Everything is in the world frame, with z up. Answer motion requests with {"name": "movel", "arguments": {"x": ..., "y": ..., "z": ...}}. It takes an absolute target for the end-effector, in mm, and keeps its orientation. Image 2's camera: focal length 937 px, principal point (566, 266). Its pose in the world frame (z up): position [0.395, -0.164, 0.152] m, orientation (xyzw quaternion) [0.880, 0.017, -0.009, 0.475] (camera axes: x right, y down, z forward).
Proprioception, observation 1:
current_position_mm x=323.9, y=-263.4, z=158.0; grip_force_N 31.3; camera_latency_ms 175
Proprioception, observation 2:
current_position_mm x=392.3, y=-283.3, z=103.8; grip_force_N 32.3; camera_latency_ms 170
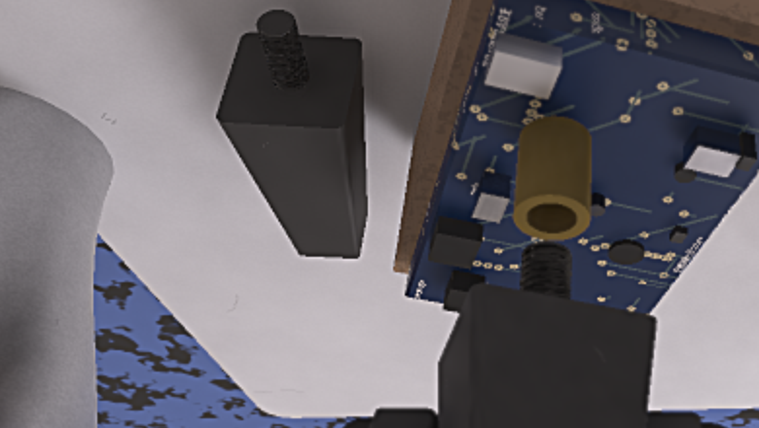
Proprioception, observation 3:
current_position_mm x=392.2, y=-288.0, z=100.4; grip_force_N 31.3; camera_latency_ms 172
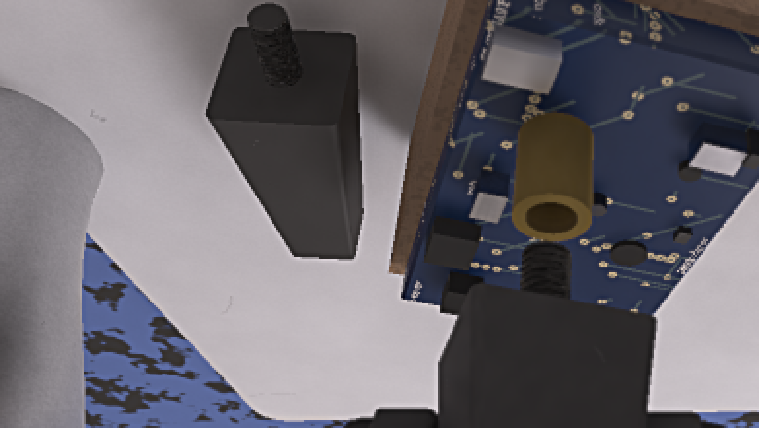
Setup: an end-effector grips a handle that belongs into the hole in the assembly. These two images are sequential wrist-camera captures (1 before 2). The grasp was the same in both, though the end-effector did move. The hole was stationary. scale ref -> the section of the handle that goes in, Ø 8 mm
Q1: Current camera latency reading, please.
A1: 172 ms
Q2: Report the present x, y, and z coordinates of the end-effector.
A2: x=392.2, y=-288.0, z=100.4
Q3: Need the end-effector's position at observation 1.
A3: x=323.9, y=-263.4, z=158.0
